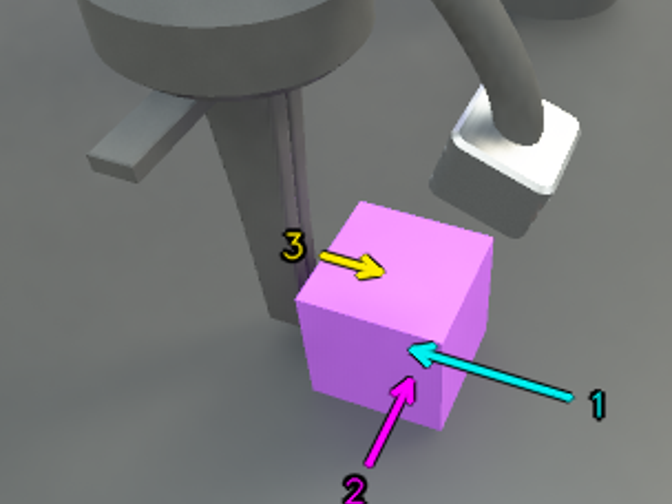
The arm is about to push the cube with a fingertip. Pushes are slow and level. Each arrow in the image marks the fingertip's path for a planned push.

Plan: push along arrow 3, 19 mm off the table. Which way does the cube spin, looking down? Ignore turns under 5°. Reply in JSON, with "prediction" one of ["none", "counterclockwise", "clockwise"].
{"prediction": "clockwise"}
